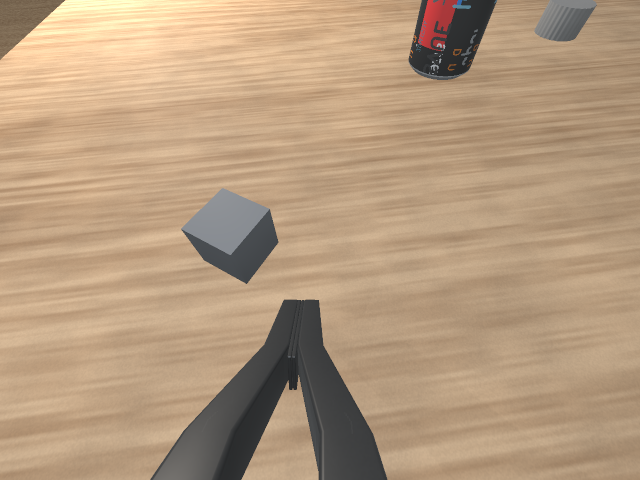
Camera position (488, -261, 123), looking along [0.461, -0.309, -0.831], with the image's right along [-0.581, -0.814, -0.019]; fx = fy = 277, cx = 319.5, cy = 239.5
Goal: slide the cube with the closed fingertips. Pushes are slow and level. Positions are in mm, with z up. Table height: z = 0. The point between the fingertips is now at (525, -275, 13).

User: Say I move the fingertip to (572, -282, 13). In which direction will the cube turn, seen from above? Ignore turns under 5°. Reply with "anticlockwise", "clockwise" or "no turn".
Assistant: anticlockwise
